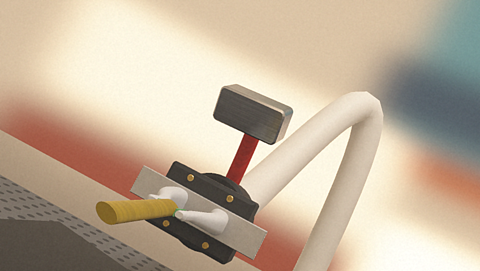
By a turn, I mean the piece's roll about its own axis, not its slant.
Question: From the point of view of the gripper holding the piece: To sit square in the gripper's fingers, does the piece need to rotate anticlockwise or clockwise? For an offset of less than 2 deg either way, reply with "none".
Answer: clockwise
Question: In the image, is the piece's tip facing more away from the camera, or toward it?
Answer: toward
